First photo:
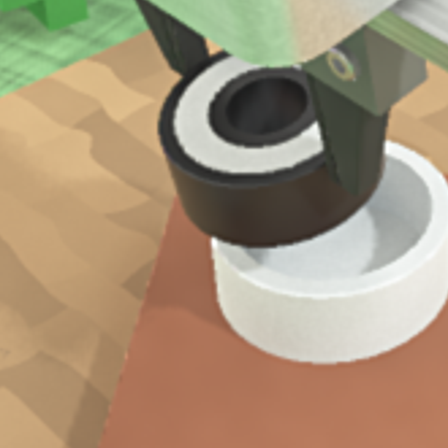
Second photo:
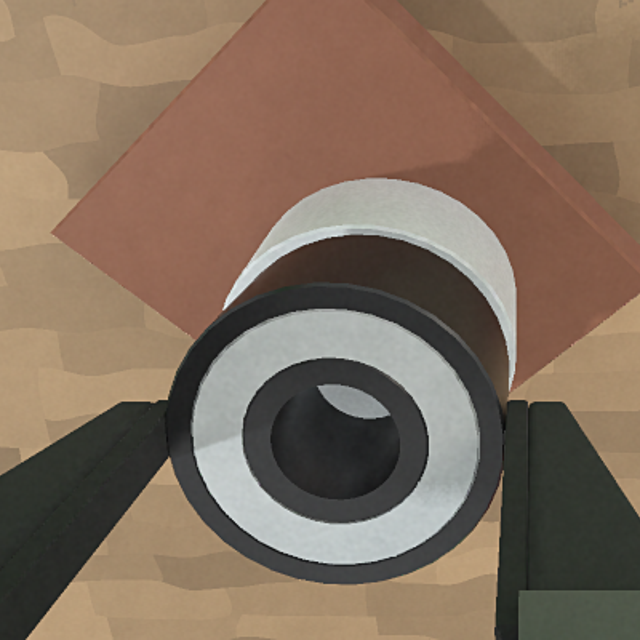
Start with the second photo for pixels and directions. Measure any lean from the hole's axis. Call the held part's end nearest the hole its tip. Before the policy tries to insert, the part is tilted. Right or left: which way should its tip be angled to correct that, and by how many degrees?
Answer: Left, 4 degrees

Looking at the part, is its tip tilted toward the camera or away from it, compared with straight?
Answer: away

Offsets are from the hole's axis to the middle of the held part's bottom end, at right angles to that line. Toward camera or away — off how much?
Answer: 8.5 mm toward the camera.

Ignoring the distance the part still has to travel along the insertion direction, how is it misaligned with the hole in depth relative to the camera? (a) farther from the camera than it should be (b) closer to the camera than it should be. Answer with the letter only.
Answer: b
